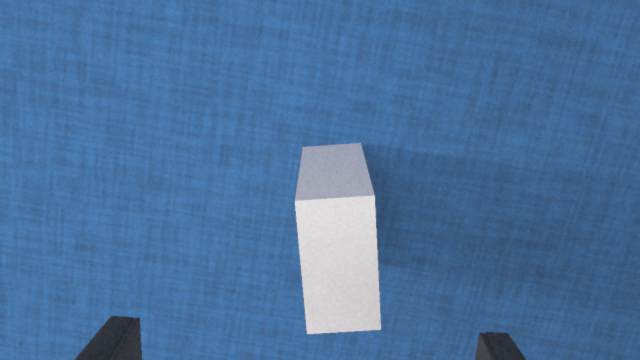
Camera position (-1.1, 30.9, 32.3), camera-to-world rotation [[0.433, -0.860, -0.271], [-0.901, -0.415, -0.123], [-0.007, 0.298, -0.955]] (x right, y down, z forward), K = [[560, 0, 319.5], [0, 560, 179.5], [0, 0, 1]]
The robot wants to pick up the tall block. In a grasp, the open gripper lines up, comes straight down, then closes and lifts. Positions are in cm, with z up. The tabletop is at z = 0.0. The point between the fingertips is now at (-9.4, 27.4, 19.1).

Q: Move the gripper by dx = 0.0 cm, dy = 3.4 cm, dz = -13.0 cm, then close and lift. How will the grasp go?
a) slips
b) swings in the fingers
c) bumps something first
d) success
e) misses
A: c
